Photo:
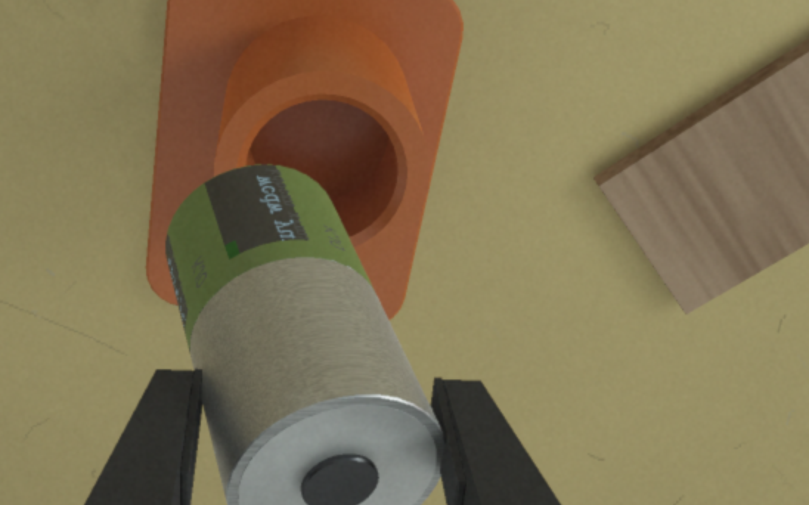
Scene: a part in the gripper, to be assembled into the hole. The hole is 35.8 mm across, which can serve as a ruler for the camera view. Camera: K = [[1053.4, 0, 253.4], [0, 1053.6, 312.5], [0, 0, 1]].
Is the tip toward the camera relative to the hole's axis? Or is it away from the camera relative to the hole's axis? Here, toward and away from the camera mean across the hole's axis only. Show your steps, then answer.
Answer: Tip at x=251, y=239, hole at x=321, y=177
Gap along the axis ≈ 49.3 mm
Pushed straight in, it lands at x=257, y=146
Its miss has a component of 31.9 px toward the camera
Scale that way ≈ 4.08 px/mm
Offset = 31.9 / 4.08 = 7.8 mm
Final answer: toward

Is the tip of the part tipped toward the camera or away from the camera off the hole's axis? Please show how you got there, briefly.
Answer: If it were straight, the part would be seen about 26° from end-on
It's seen about 37° from end-on
Its back end leans 37 - 26 = 11° away from the camera, so its tip points toward the camera
Final answer: toward

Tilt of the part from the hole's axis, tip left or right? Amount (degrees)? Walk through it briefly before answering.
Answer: Tip at x=251, y=239
50 mm back along its center line: x=319, y=426
If it were straight, that would be at x=242, y=386
The difference has a component of 76.4 px right
At about 6.68 px/mm, that's 76.4 / 6.68 = 11.4 mm
Its back end leans asin(11.4 / 50) = 13° that way, so its tip points left
Final answer: left, 13°

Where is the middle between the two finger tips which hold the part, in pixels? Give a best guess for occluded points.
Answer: x=316, y=392

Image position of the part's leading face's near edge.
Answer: x=252, y=163

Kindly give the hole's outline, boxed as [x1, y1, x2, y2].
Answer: [244, 102, 398, 246]

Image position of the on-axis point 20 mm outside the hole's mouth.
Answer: x=324, y=212

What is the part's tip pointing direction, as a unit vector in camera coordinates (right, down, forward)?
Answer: [-0.21, -0.62, 0.75]

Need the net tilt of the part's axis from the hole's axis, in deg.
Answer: 17°
